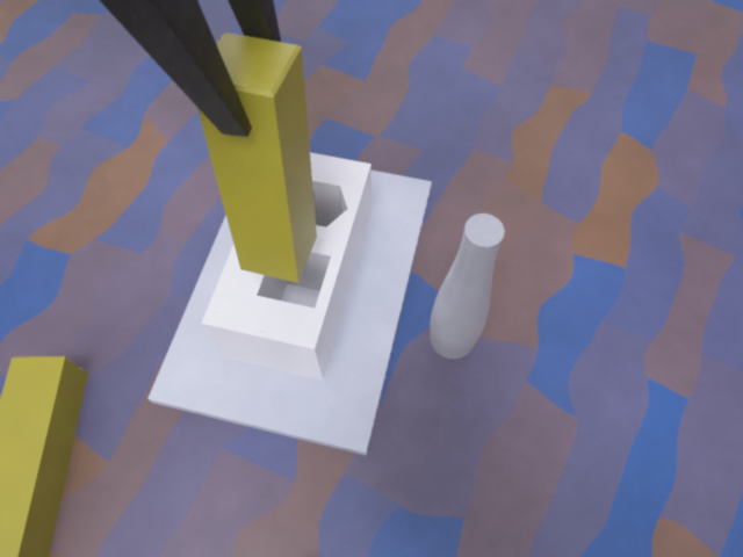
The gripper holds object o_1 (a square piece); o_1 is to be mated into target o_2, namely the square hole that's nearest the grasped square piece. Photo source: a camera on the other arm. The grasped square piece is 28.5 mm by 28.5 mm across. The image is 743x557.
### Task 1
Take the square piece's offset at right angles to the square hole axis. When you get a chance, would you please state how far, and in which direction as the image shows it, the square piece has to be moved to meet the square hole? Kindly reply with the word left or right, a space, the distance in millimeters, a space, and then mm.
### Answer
right 4 mm

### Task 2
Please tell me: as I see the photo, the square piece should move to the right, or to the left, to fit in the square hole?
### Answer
To the right

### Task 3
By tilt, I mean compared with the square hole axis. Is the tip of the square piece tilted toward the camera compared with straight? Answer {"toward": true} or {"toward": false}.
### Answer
{"toward": true}

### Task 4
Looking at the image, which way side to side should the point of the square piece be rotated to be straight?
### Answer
Right
